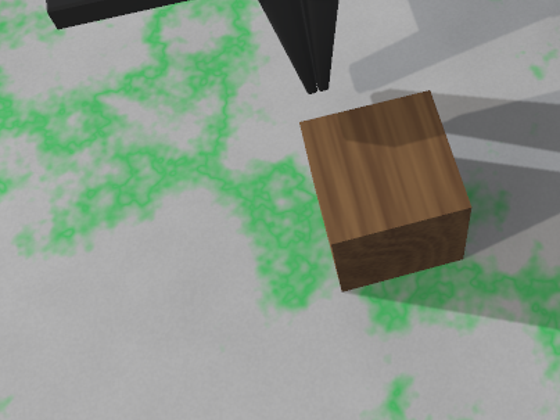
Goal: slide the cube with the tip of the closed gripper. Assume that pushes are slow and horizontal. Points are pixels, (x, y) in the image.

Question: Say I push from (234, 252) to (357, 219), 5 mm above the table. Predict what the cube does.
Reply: It slides along with almost no turn.
